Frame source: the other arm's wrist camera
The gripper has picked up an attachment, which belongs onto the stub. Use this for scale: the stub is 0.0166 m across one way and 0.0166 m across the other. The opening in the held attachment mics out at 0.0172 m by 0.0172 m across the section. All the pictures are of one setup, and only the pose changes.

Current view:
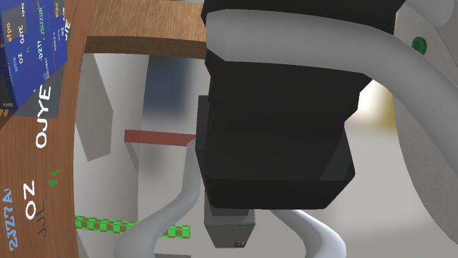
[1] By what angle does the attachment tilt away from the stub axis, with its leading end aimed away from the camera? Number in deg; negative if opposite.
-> -4
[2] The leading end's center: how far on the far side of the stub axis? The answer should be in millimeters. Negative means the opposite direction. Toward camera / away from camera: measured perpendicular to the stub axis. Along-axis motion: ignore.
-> -9
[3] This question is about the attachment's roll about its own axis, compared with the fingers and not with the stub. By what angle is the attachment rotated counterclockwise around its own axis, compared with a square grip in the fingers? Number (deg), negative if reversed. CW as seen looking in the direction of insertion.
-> 0
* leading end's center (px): [268, 156]
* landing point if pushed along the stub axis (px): [268, 158]

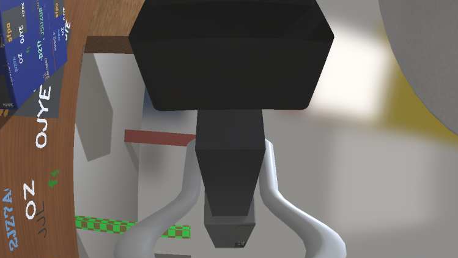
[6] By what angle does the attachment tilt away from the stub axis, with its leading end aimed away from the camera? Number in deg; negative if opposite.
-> 0
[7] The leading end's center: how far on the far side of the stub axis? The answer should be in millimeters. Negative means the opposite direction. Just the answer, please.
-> 0
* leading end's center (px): [230, 56]
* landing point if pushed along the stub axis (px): [229, 120]

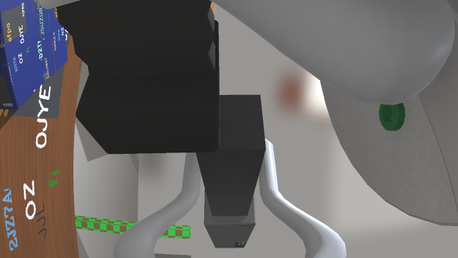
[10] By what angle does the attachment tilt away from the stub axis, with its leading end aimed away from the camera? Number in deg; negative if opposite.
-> +2
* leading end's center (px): [164, 103]
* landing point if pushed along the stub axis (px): [170, 121]

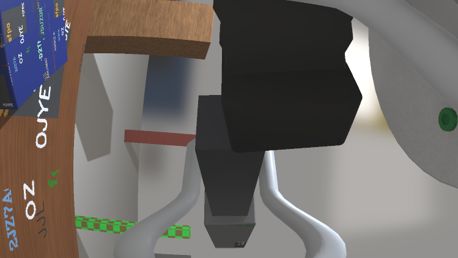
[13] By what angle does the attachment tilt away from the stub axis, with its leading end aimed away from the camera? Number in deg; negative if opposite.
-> -3
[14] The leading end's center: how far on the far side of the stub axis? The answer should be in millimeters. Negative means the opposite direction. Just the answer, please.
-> +3
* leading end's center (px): [282, 105]
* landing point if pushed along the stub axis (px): [279, 116]

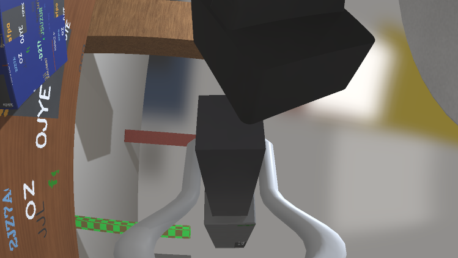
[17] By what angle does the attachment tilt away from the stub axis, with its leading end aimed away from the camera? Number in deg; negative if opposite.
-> +3
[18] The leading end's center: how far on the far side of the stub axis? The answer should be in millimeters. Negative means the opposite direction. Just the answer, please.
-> +5
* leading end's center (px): [269, 59]
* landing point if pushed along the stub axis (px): [261, 107]

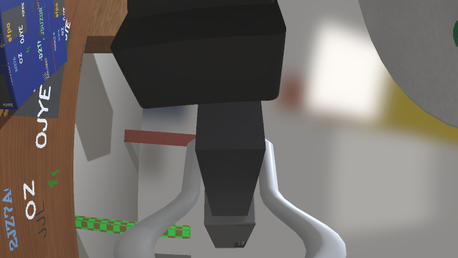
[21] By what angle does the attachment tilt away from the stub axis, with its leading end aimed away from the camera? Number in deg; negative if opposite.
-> -1
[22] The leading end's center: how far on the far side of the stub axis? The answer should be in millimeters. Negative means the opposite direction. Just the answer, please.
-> +4
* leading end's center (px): [209, 57]
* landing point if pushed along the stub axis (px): [213, 108]
